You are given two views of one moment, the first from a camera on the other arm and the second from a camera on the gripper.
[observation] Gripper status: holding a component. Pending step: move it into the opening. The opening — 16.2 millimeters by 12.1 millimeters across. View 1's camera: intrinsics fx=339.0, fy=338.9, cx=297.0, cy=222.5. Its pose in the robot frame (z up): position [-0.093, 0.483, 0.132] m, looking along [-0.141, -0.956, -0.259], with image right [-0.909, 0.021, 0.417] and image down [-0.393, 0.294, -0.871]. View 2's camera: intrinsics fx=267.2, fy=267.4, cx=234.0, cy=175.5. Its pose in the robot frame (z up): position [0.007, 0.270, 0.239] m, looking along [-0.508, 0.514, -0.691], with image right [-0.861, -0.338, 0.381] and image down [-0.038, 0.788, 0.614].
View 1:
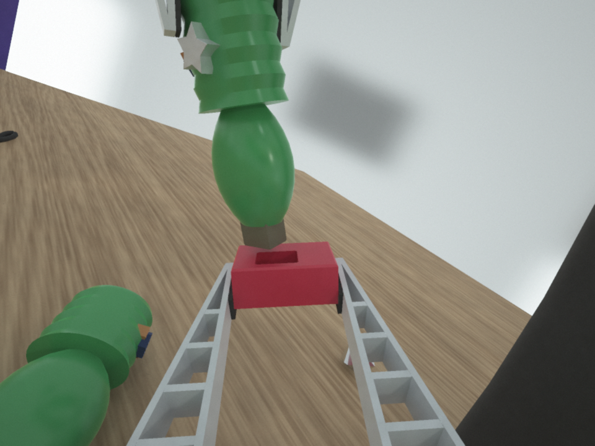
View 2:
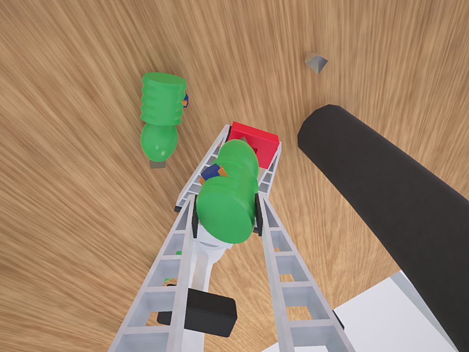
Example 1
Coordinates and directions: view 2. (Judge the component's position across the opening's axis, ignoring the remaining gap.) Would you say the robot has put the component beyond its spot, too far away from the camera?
No

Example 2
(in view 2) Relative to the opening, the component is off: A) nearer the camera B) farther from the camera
A

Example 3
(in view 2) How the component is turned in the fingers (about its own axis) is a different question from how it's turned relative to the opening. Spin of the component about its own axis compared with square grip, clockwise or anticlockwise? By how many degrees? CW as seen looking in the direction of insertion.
Anticlockwise, 31°

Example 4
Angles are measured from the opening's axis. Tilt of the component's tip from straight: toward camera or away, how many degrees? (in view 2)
Away, 2°

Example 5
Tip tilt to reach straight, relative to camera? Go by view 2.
2° toward the camera.

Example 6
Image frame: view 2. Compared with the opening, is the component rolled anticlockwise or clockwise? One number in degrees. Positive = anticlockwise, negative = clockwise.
-40

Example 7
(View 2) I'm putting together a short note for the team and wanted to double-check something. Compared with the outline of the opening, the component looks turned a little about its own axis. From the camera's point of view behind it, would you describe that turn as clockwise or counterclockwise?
Clockwise

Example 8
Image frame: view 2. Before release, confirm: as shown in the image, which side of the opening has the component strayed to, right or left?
Left

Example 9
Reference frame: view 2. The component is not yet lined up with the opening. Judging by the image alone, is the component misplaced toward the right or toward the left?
Toward the left

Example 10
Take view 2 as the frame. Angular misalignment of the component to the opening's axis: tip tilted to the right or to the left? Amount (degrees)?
Right, 5°

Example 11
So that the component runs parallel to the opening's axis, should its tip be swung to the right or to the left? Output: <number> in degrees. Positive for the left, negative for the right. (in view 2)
5
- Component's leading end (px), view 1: (265, 243)
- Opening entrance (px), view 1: (276, 257)
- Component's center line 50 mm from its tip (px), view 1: (243, 112)
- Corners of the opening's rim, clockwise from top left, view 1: (256, 252), (296, 250), (298, 262), (254, 264)
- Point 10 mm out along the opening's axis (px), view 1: (275, 232)
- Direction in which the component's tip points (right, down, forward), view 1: [0.13, 0.95, 0.29]
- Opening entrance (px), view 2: (246, 152)
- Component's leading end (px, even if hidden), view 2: (243, 146)
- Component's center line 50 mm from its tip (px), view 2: (234, 179)
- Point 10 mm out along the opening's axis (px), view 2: (246, 158)
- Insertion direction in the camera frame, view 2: [0.04, -0.53, 0.84]
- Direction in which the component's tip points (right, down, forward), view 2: [0.13, -0.50, 0.86]
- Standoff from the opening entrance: 4 mm
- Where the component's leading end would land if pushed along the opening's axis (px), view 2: (243, 144)
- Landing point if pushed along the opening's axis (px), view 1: (266, 252)
